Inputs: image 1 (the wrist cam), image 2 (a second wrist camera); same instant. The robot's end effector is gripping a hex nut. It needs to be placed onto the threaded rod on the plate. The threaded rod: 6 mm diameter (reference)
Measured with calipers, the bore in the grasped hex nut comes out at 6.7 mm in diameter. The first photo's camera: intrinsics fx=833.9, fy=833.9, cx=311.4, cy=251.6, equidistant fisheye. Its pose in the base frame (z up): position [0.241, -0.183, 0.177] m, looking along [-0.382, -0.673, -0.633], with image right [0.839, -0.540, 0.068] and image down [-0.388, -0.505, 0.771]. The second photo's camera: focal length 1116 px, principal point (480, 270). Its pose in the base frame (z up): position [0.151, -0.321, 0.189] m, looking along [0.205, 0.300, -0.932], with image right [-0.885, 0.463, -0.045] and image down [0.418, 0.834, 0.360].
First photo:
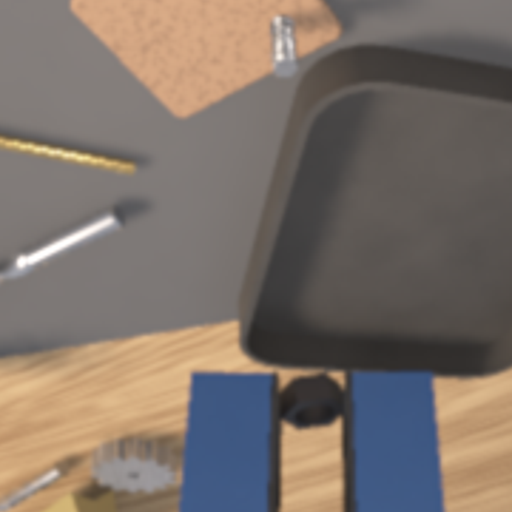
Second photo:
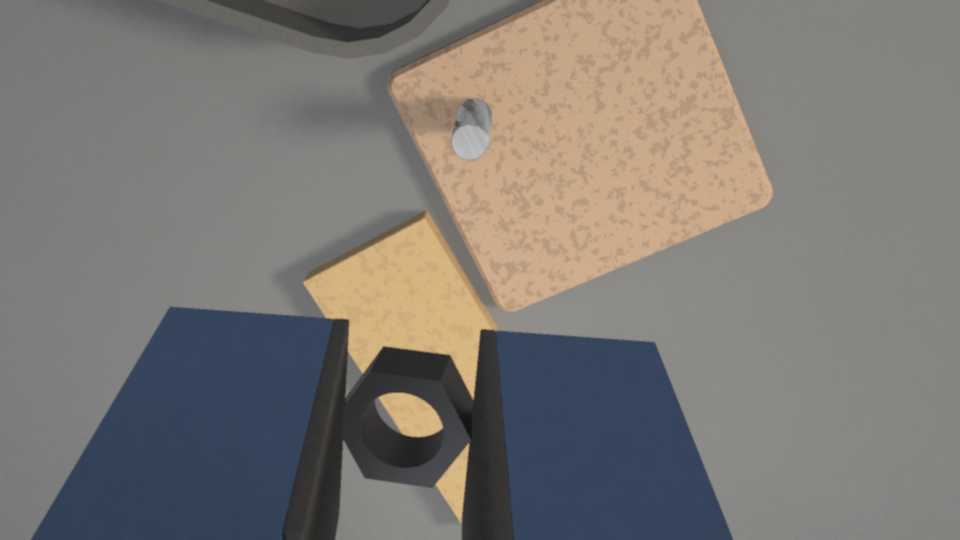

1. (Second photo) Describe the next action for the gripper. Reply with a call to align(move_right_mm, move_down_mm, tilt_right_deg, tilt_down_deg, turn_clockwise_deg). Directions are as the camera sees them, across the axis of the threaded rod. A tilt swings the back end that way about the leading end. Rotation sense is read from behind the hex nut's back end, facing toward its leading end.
align(0.0, 0.1, 5, 0, 0)
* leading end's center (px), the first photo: (309, 388)
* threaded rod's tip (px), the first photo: (285, 68)
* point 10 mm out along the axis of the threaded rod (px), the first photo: (287, 95)
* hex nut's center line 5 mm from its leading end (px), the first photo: (314, 414)
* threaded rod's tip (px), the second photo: (469, 142)
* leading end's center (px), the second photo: (414, 401)
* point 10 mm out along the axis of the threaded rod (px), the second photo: (465, 159)
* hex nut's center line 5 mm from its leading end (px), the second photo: (401, 430)
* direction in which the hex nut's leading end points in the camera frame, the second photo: [0.14, -0.35, 0.93]
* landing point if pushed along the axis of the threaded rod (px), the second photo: (469, 141)
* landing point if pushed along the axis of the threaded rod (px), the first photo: (285, 68)
